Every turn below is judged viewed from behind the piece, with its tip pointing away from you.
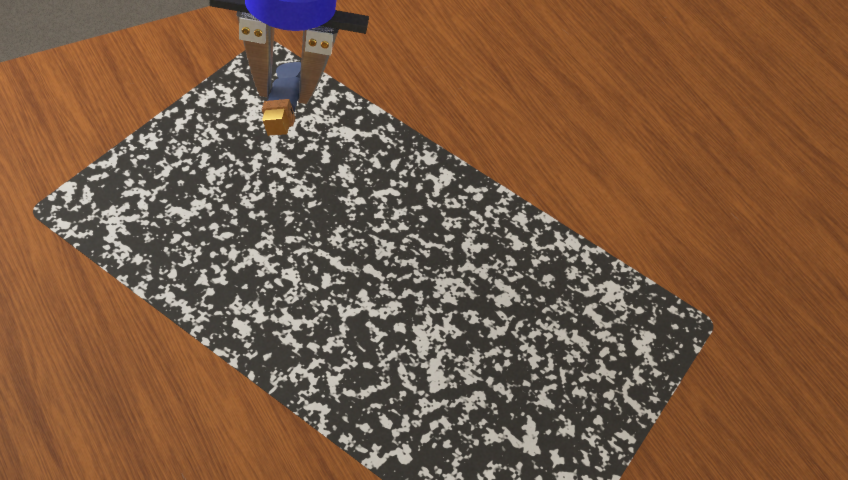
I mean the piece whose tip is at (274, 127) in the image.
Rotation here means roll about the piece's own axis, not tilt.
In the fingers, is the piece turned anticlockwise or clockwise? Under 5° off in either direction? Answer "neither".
clockwise
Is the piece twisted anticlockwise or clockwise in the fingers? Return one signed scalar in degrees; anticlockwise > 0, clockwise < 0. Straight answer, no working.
-18
